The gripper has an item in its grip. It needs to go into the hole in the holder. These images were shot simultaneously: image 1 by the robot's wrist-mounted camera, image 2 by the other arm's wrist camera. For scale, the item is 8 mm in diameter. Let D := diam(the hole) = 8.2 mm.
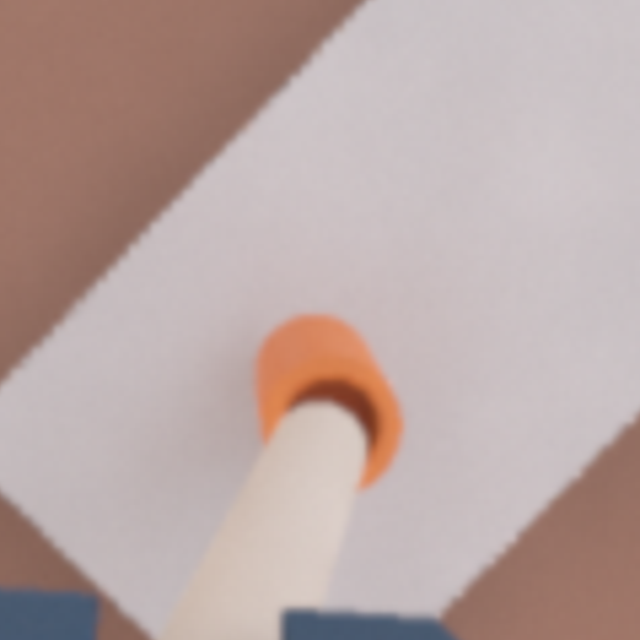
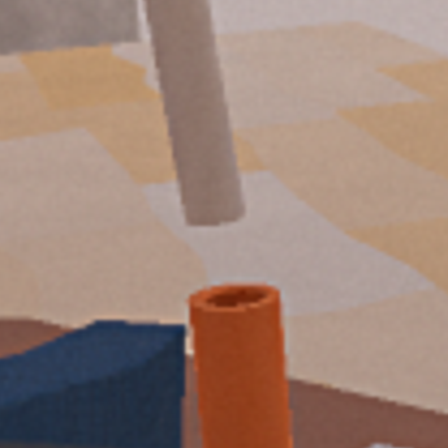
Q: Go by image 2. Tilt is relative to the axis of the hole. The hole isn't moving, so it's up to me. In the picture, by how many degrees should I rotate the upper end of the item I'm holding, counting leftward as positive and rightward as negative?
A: -5°

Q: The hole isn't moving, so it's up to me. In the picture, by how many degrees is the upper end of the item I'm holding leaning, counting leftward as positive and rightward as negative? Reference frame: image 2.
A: 5°

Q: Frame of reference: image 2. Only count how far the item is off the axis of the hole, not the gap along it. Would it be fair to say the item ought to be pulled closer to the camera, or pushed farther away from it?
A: pushed

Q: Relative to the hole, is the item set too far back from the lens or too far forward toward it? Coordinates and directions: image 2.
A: Too far forward toward the lens, 1 mm.
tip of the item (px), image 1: [318, 451]
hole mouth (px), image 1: [331, 427]
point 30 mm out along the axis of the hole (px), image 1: [346, 470]
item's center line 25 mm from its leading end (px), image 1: [300, 493]
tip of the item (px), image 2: [215, 217]
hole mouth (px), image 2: [234, 296]
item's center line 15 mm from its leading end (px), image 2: [195, 105]
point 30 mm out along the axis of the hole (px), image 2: [214, 71]
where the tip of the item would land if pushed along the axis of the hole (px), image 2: [223, 298]
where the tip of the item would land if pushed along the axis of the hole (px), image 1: [313, 435]
